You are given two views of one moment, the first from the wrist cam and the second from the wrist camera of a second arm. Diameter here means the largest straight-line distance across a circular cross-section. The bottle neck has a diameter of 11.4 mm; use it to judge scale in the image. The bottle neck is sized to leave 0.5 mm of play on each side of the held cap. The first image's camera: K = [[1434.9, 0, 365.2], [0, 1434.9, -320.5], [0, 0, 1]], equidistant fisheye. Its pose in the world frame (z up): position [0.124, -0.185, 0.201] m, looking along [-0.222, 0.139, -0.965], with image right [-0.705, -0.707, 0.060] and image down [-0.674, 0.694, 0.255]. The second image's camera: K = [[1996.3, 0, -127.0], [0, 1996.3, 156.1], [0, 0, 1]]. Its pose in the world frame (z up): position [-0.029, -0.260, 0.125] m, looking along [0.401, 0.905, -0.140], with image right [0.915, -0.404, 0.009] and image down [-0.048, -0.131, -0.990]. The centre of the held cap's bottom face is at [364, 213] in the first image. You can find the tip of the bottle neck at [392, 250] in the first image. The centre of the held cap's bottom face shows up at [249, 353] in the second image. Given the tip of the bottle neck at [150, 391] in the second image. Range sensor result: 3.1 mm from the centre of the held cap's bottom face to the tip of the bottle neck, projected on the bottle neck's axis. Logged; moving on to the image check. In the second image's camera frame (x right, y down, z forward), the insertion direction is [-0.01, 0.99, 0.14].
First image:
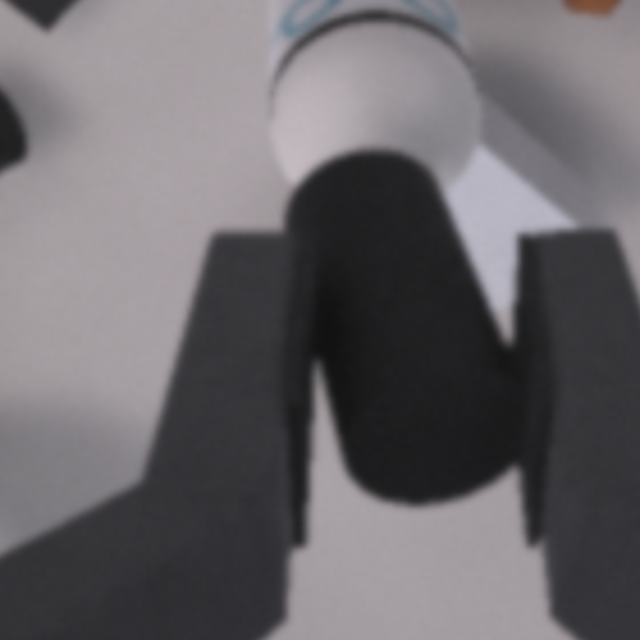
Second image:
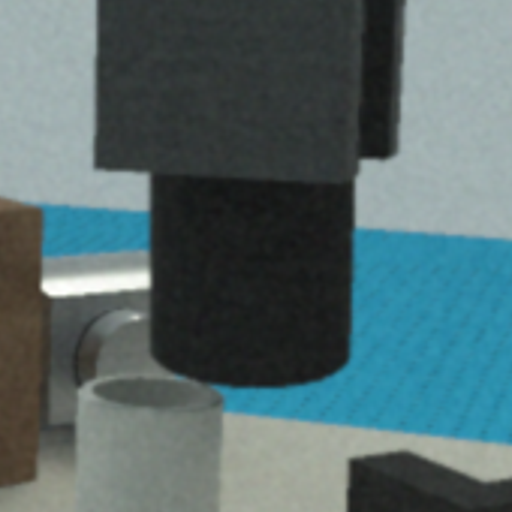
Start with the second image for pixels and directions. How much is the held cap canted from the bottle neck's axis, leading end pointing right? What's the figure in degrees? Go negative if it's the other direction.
1
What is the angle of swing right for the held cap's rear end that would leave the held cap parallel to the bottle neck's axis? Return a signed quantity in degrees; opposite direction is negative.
1
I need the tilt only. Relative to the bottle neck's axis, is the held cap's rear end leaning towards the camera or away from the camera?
towards
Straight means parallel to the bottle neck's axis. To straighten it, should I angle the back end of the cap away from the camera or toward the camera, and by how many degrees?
Away from the camera, 7 degrees
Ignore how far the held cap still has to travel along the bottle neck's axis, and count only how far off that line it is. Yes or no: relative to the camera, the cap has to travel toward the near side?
Yes
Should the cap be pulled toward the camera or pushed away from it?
pulled
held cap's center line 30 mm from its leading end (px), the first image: [434, 424]
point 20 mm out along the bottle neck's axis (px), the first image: [409, 382]
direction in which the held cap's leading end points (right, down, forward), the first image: [-0.19, -0.25, 0.95]
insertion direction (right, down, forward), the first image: [-0.06, -0.25, 0.97]
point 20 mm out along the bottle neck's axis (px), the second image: [158, 141]
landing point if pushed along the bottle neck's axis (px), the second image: [247, 391]
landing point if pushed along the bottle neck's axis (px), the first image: [362, 195]
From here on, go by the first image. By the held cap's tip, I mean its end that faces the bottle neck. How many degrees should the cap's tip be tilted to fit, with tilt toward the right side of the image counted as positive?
7°
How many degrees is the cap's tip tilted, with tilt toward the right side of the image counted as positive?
-7°
